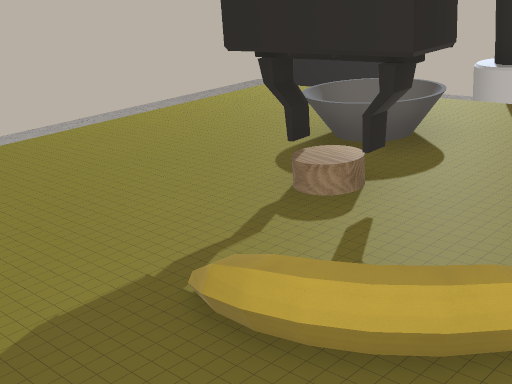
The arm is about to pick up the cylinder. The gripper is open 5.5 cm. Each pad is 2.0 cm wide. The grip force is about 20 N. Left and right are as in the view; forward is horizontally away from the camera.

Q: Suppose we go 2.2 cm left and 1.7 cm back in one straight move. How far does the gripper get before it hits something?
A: All the way
